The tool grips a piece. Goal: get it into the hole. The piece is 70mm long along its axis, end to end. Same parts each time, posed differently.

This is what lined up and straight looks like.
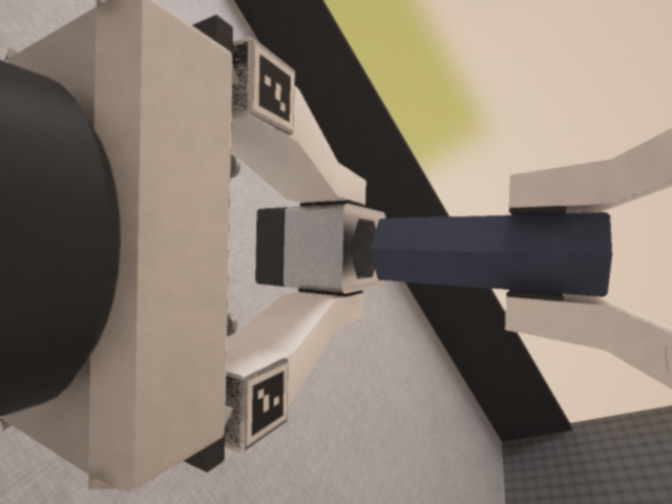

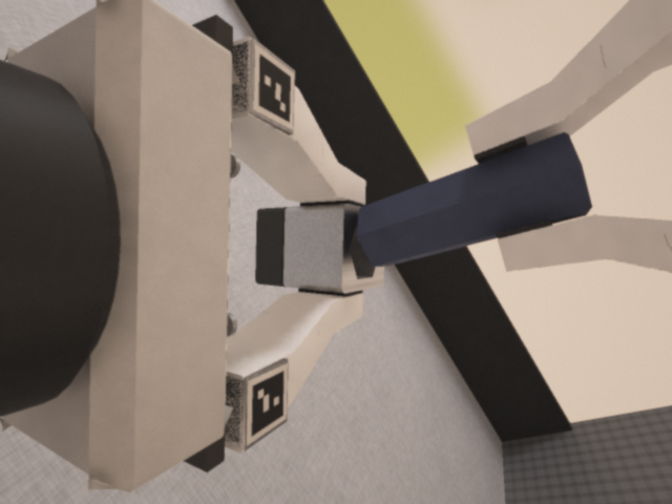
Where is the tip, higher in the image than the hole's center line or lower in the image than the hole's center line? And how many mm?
higher, 4.3 mm
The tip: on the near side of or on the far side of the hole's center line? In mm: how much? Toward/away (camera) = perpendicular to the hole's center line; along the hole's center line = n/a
near side, 2.5 mm
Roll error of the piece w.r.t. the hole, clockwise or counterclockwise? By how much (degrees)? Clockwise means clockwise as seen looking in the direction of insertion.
clockwise, 0.8°
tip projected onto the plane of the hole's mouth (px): (363, 238)

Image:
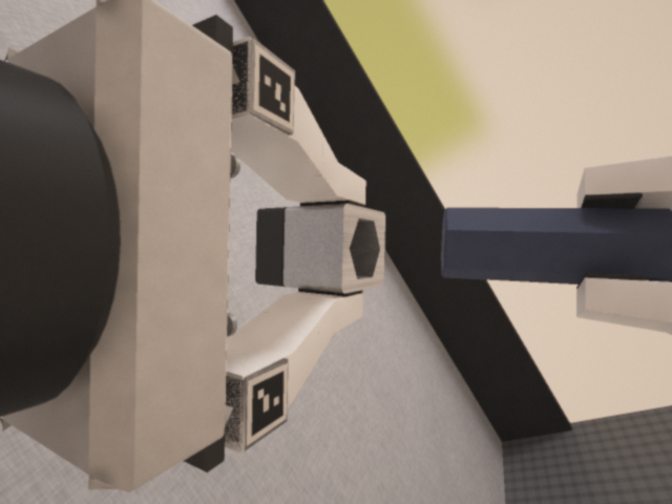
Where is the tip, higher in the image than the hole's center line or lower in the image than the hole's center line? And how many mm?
higher, 2.8 mm
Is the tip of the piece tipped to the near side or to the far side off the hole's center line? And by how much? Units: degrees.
near side, 17.4°
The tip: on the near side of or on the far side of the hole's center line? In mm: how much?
far side, 6.0 mm
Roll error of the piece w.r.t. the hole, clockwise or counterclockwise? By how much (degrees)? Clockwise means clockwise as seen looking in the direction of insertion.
clockwise, 18.7°
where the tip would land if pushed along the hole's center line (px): (372, 242)

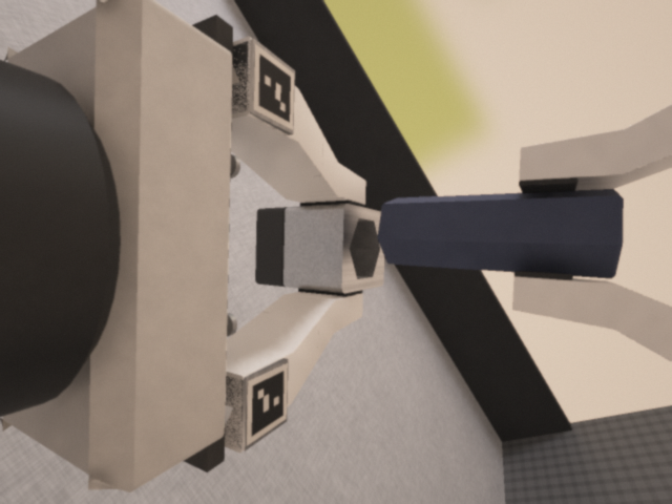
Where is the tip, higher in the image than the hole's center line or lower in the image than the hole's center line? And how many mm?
higher, 7.6 mm
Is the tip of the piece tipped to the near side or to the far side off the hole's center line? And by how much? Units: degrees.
far side, 0.3°
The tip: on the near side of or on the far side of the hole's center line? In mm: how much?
far side, 0.7 mm
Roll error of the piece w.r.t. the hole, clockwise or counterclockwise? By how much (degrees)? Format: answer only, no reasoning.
counterclockwise, 16.6°
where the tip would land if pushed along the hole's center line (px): (367, 230)

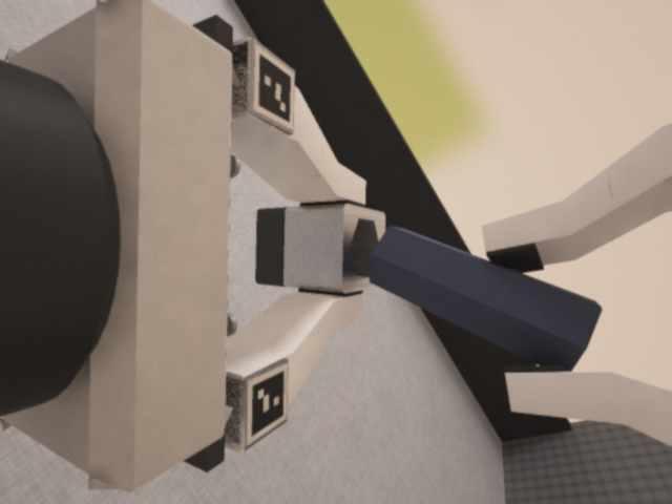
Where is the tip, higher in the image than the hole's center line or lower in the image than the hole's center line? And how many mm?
lower, 1.8 mm
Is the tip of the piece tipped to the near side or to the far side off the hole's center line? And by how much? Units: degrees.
far side, 0.1°
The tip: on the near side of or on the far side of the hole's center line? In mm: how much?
far side, 1.5 mm
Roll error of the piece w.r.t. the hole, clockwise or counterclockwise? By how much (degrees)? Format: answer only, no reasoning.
clockwise, 0.7°
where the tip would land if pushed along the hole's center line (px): (367, 253)

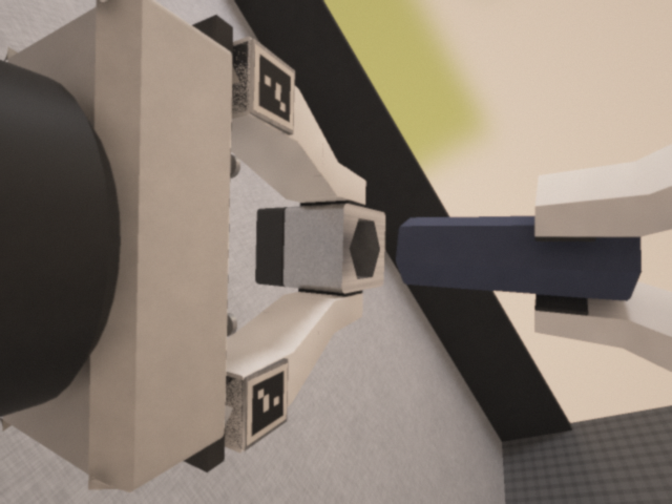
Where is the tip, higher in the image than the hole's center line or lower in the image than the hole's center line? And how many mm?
lower, 0.2 mm
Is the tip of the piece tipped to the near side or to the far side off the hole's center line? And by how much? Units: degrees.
near side, 3.9°
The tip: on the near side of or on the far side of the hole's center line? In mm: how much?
far side, 4.8 mm
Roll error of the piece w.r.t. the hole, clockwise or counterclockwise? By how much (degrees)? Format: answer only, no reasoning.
counterclockwise, 18.3°
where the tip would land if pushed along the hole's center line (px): (371, 249)

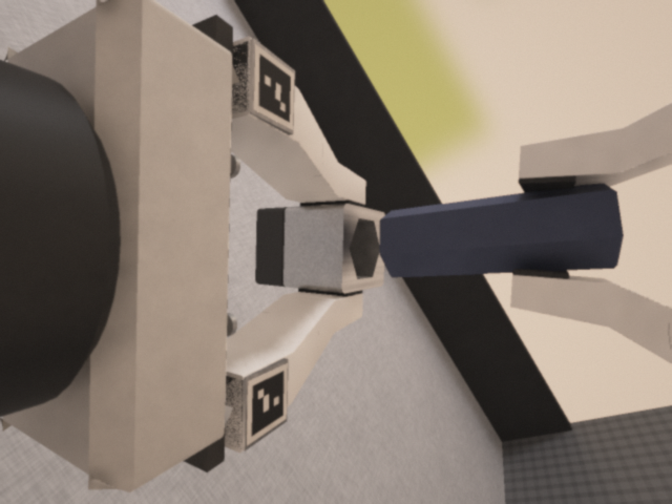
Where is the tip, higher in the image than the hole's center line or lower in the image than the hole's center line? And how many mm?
higher, 2.3 mm
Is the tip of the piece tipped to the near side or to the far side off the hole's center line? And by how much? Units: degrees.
near side, 4.0°
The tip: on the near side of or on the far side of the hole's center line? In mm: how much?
near side, 0.1 mm
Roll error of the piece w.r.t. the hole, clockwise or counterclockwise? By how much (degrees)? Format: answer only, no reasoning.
counterclockwise, 19.2°
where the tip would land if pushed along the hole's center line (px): (366, 243)

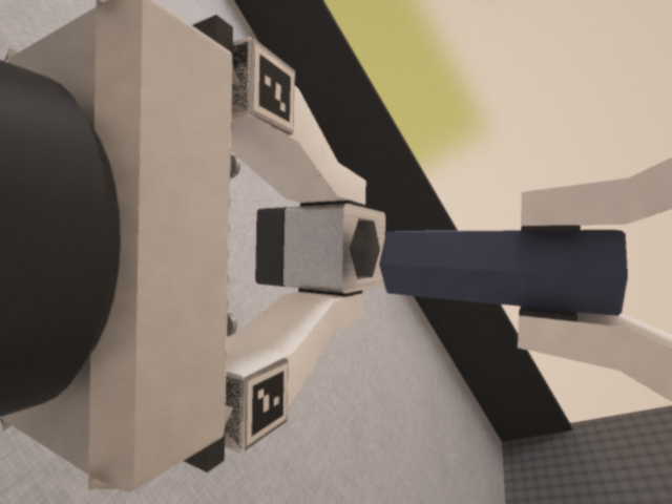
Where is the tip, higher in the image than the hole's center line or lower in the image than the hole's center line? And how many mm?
lower, 4.5 mm
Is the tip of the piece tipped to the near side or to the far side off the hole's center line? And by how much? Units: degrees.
0.0°
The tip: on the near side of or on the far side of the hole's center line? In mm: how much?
far side, 0.5 mm
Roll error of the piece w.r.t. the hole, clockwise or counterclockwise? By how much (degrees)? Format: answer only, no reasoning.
counterclockwise, 4.4°
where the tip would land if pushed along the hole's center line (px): (366, 259)
